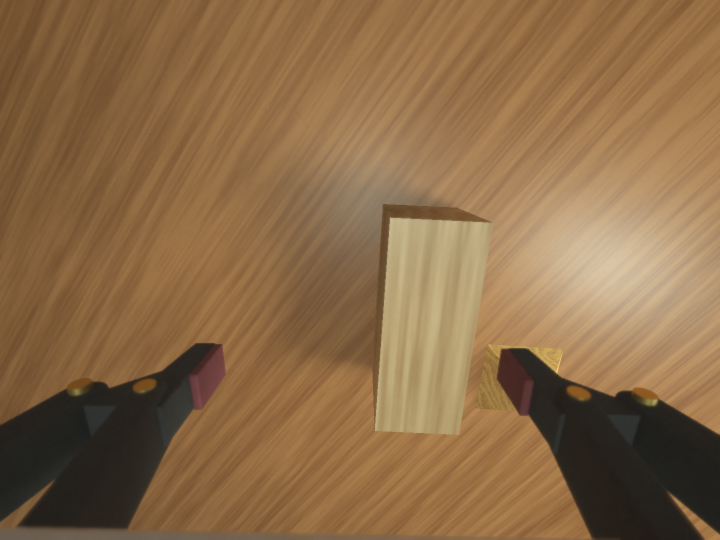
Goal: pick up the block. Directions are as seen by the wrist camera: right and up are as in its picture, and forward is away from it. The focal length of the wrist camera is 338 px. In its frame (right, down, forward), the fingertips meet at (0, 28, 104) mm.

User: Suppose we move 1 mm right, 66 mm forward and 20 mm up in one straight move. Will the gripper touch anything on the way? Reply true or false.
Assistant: true

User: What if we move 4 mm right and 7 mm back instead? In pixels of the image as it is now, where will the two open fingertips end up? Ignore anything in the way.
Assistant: (229, 365) and (523, 370)

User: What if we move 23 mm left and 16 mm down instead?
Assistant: (150, 411) and (423, 416)

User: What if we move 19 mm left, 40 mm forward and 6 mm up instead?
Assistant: (218, 319) and (415, 322)
